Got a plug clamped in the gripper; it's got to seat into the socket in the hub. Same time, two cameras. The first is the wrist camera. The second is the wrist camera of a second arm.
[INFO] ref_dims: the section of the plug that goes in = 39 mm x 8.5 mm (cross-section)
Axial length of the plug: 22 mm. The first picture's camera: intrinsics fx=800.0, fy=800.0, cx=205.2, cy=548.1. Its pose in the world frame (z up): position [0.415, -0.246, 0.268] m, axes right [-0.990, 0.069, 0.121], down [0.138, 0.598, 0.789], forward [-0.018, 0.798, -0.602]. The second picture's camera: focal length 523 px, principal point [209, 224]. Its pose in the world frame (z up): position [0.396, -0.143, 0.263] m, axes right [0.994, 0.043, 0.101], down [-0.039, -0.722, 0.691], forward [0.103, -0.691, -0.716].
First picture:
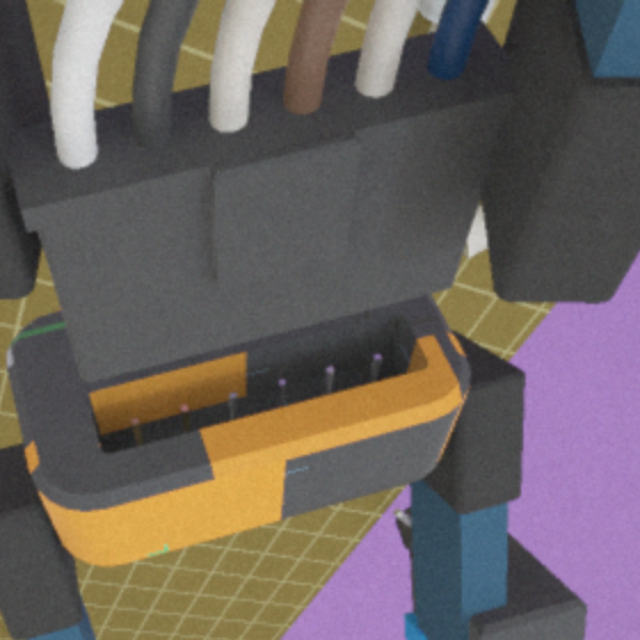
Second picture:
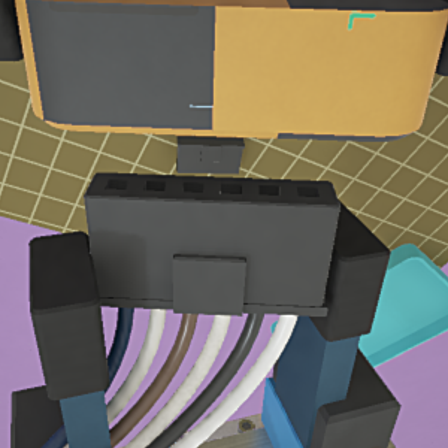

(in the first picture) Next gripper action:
It's lined up and straight, so push it straight in.
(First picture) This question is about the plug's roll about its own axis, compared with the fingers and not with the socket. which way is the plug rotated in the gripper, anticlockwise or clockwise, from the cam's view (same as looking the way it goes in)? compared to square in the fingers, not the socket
anticlockwise
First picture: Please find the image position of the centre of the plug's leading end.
[260, 305]
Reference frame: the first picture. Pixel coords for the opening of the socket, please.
[258, 380]
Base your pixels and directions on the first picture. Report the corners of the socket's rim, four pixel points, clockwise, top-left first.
[85, 394], [402, 311], [431, 367], [102, 455]
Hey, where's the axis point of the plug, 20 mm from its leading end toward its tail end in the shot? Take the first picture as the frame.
[264, 129]
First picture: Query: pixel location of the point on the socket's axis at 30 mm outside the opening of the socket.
[264, 156]
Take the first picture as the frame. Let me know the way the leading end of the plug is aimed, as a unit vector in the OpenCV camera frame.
[0.04, 0.43, 0.90]
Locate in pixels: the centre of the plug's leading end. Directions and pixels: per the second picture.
[212, 187]
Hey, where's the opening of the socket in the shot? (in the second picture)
[214, 111]
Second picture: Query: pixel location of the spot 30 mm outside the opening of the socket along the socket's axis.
[209, 276]
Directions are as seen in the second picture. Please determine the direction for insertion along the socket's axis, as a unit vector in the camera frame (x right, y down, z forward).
[0.02, -0.85, -0.53]
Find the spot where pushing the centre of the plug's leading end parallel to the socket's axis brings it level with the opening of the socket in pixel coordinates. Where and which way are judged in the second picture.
[214, 111]
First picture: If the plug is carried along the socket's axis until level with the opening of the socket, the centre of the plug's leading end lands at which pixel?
[258, 380]
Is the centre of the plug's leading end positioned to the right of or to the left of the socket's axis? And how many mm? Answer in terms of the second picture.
0.0 mm
